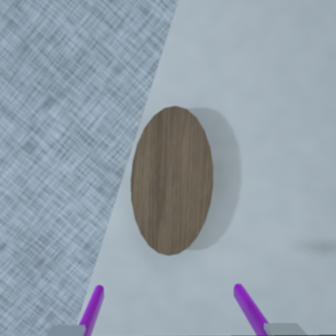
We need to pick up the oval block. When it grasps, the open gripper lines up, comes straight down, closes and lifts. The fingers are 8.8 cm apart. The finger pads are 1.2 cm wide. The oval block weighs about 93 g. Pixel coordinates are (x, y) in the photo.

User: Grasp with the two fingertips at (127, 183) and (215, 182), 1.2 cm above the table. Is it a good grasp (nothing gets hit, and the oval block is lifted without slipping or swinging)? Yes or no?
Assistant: Yes
